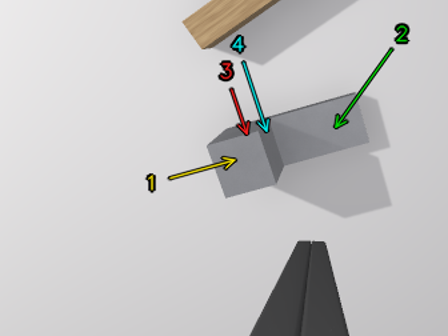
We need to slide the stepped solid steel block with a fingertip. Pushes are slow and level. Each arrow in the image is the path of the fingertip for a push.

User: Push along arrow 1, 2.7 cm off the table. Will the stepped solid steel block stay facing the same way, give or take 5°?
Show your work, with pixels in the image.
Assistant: The push goes from [169, 178] to [234, 160].
In the image, it goes mostly right.
The center of mass is at [269, 147]. Projected to the push's height, it's at [267, 151].
The push's line passes through the center of mass.
Pushing right, through the center of mass, slides it with almost no turn.
Answer: Yes.
